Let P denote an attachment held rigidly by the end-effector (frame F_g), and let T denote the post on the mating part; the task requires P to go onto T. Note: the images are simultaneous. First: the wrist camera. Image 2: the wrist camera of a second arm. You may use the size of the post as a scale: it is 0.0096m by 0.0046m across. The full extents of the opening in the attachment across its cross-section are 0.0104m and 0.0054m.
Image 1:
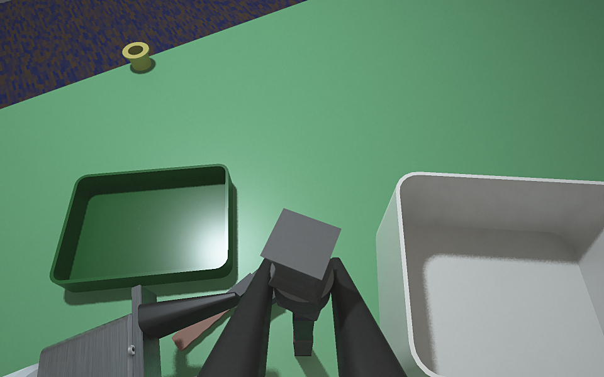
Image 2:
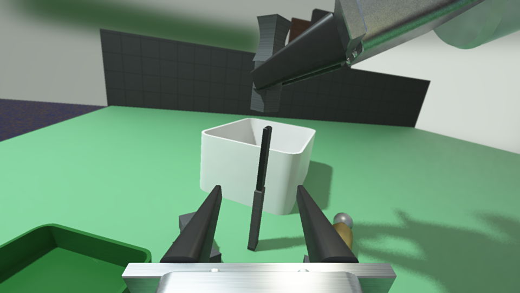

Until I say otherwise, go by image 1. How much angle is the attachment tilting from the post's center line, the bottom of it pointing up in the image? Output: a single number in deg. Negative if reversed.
0

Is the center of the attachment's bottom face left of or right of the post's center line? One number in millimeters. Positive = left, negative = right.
0.6

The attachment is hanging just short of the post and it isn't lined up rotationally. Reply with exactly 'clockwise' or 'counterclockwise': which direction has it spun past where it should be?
clockwise

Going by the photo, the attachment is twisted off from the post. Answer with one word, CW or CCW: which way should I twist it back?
CCW

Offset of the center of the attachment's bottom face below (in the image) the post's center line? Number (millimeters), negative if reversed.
-4.0

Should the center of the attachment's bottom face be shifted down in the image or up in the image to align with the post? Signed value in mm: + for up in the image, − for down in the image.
-4.0

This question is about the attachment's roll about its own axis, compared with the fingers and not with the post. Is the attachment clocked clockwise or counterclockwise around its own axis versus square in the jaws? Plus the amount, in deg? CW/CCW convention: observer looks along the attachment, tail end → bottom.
Clockwise, 22 degrees
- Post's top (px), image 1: [303, 314]
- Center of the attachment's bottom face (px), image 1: [302, 298]
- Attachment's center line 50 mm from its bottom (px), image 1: [301, 253]
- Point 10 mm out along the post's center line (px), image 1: [303, 309]
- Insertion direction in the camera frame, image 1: [0.00, 0.53, 0.85]
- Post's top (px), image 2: [268, 126]
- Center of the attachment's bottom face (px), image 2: [264, 110]
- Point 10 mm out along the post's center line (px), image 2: [269, 113]
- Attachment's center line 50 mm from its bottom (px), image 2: [273, 33]
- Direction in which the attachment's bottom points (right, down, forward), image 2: [-0.11, 0.95, 0.29]
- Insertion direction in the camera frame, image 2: [-0.11, 0.95, 0.29]
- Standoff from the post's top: 11.2 mm
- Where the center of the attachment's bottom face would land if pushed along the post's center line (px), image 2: [262, 125]
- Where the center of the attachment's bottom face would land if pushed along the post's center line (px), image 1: [302, 305]
